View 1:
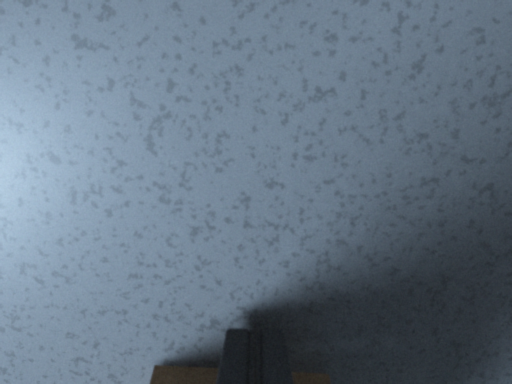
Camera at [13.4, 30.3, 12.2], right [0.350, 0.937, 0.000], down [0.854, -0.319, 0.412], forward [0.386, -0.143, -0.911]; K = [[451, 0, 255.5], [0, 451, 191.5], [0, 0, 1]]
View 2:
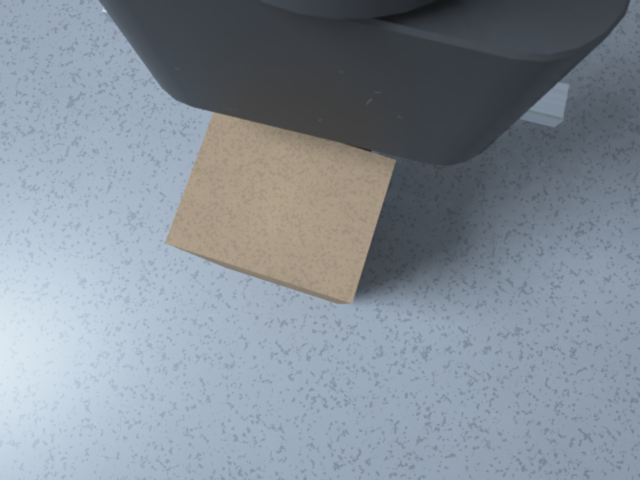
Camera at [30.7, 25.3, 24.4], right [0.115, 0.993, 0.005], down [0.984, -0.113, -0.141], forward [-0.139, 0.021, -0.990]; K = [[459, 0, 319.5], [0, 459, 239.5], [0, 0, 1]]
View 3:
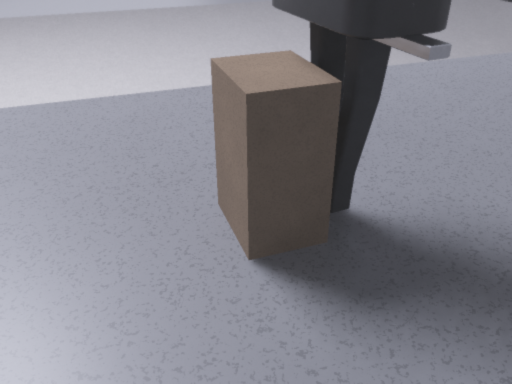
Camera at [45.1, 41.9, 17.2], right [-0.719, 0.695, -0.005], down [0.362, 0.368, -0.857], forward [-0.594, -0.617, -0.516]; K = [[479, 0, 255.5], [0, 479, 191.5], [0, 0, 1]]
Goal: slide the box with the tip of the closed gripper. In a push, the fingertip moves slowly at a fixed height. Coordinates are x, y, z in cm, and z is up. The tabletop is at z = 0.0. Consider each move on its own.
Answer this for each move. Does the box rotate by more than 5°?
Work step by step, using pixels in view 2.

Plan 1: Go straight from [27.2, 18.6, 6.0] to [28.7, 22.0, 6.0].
Center of mass: [290, 226]
Path: [144, 237] to [231, 265]
Looking along the push, its line passes 2.4 cm right of the center of mass.
Pushing on the right turns it counterclockwise.
Answer: Yes.

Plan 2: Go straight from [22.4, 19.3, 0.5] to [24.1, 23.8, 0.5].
Center of mass: [290, 226]
Path: [189, 164] to [276, 185]
Looking along the push, its line passes 2.6 cm left of the center of mass.
Pushing on the left turns it clockwise.
Answer: Yes.

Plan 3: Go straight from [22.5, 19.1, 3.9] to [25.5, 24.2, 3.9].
Center of mass: [290, 226]
Path: [165, 145] to [282, 195]
Looking along the push, its line passes 1.3 cm left of the center of mass.
Pushing on the left turns it clockwise.
Answer: Yes.
